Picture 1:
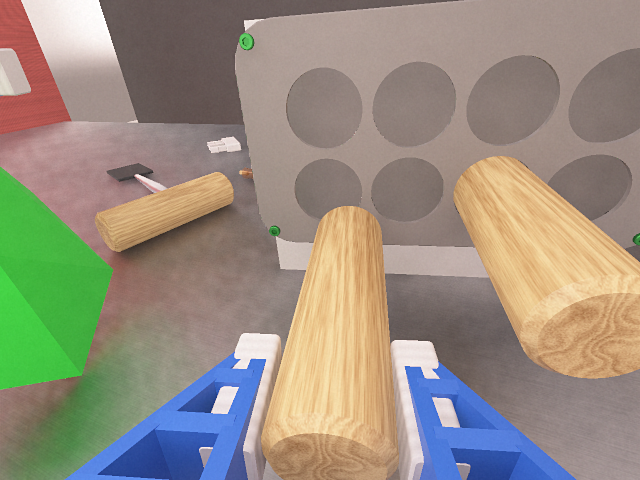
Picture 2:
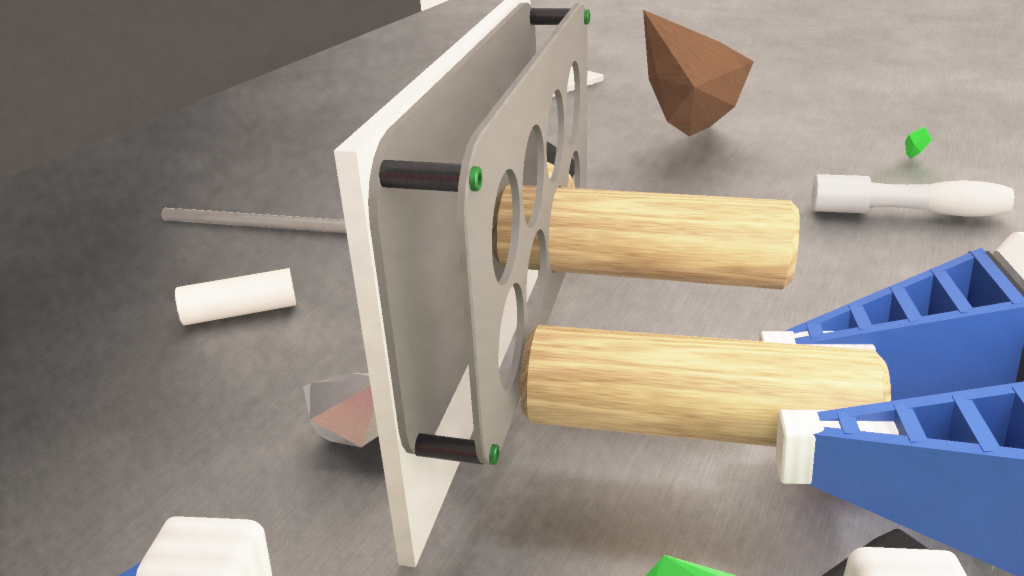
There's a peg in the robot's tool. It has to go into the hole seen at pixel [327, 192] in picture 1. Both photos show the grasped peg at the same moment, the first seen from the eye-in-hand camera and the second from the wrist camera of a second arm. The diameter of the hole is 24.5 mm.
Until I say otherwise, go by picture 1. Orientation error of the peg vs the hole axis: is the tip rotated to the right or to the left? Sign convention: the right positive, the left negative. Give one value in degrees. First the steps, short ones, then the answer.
Tip at (349, 232)
50 mm back along its center line: (339, 331)
If it were straight, that would be at (333, 331)
The difference has a component of 6.5 px to the right
At about 4.09 px/mm, that's 6.5 / 4.09 = 1.6 mm
Its back end leans asin(1.6 / 50) = 2° that way, so its tip points to the left
So: -2

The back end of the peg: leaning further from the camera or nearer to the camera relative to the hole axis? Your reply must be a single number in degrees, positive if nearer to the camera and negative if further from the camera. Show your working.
If it were straight, the peg would be seen about 29° from end-on
It's seen about 29° from end-on
Its back end leans 29 - 29 = 0°
So: 0

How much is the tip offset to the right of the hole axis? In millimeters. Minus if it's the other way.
+11.1

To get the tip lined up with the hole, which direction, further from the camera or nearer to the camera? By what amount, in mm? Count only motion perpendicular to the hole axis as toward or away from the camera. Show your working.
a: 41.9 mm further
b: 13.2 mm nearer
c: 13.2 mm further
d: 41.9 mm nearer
Picture 1: tip at (349, 232), hole at (327, 192)
Picture 2: tip at (527, 373), hole at (511, 336)
Let g be the gap along the axis, d the offset away from picture 1's camera, and s the offset to the right in picture 1
s ≈ 11.1 mm
In picture 1 it looks 11.4 mm out along the axis: 0.4 g + 0.91 d - 0.11 s = 11.4
In picture 2 it looks 4.7 mm out along the axis: 0.98 g + 0.07 d + 0.2 s = 4.7
Solving: g = 1.6 mm, d = 13.2 mm
So: b

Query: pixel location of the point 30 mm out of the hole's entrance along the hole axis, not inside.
(313, 232)

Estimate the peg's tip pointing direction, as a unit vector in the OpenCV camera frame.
[0.12, -0.50, 0.86]

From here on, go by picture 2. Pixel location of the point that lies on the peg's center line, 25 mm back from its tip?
(631, 382)

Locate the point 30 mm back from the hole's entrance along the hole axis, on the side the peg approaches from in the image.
(645, 349)

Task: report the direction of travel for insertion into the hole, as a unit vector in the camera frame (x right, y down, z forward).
[-0.97, -0.08, 0.22]

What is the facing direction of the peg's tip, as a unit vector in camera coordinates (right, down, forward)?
[-0.98, -0.06, 0.19]

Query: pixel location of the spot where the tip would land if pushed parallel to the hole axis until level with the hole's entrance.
(521, 372)

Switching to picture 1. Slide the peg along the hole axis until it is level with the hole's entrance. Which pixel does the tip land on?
(349, 230)

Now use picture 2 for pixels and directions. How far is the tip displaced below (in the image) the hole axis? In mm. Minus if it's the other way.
+8.2

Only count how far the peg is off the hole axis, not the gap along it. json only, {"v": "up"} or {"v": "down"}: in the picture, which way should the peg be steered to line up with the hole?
{"v": "up"}
